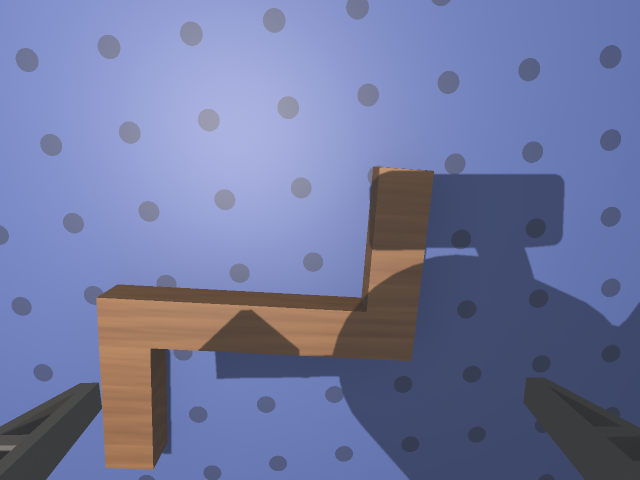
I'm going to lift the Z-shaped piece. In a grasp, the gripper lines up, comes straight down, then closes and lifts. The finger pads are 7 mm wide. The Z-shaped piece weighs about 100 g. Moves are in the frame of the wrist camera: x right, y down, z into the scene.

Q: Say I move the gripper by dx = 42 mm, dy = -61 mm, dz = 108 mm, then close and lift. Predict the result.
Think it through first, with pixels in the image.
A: Open fingertips: (301, 192) and (496, 191)
Their height above the table: 6 mm
Way in: clear.
The fingers overlap it by 15 mm from their tips.
Width at the pads: 25 mm
Once gripped, the pads press on it head-on.
Weight: about 100 g
Center of mass: (260, 321), 100 mm horizontally from the middle of where it's gripped
The pads can hold that.
Answer: It's held firmly, and lifts cleanly.

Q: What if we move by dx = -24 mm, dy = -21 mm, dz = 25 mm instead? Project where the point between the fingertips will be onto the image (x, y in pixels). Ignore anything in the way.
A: (236, 292)

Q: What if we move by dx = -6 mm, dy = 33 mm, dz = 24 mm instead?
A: (295, 472)

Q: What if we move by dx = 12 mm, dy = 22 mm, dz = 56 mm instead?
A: (349, 391)

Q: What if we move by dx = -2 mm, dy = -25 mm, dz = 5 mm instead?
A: (305, 284)

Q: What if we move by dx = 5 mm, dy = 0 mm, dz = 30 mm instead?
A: (333, 354)
